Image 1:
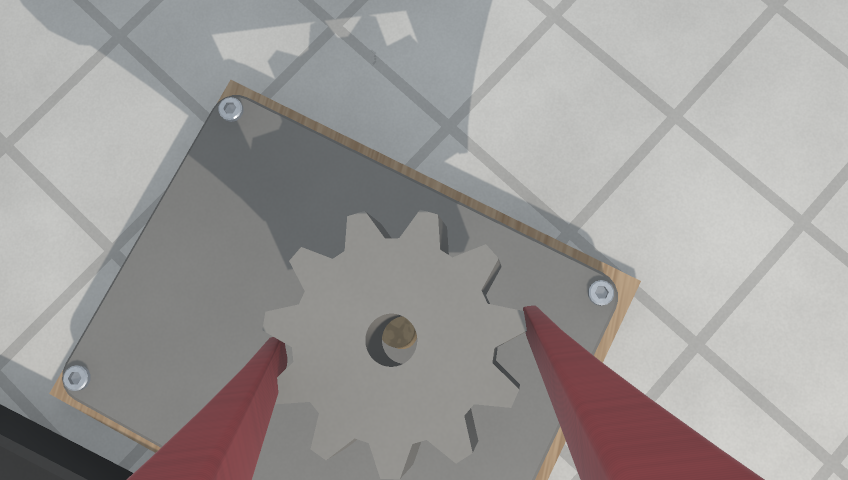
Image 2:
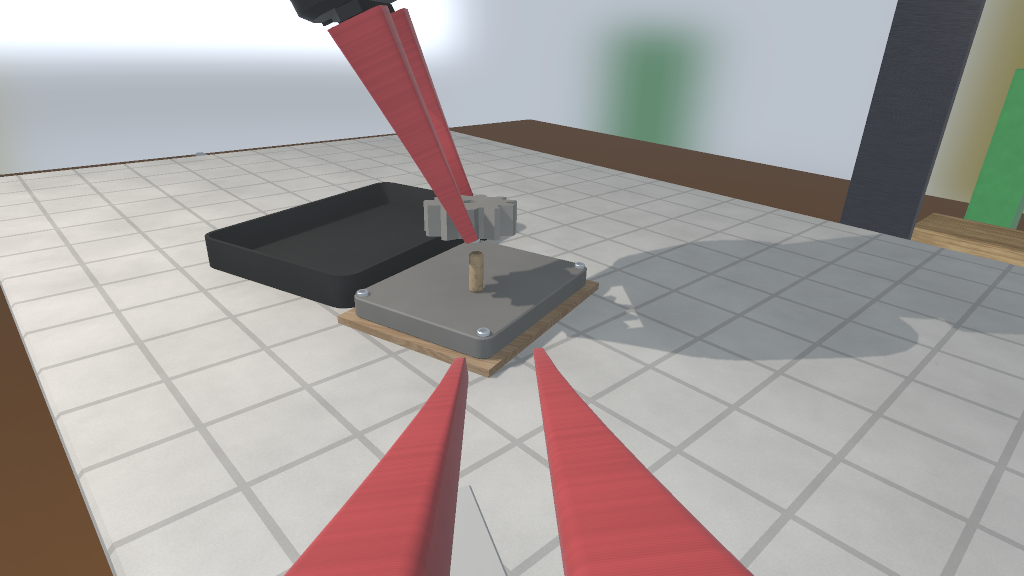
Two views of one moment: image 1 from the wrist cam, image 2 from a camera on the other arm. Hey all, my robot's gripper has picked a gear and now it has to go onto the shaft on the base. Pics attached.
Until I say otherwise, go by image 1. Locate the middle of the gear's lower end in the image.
(405, 339)
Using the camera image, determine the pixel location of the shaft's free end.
(396, 329)
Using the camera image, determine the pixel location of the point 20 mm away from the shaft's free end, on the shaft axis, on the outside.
(390, 324)
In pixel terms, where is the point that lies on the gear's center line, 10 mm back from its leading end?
(397, 340)
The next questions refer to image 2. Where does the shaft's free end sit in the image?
(476, 252)
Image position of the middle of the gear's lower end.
(470, 231)
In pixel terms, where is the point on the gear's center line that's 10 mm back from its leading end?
(470, 213)
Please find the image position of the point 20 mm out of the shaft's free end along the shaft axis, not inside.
(476, 219)
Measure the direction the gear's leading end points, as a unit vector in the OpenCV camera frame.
[-0.01, 0.95, 0.30]
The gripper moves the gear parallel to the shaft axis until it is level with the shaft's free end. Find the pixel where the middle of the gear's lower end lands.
(470, 254)
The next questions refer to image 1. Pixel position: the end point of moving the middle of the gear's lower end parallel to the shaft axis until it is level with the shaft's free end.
(408, 341)
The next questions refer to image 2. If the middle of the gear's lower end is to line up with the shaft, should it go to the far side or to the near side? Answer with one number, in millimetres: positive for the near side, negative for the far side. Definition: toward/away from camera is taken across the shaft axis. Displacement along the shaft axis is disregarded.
-2.4
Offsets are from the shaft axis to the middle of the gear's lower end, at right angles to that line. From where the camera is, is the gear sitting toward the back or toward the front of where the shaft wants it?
front
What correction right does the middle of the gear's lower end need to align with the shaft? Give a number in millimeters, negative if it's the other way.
+3.2
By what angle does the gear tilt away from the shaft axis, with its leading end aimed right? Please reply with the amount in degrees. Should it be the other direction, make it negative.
+1
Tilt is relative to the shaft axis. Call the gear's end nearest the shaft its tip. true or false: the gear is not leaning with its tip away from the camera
true
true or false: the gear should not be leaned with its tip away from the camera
false
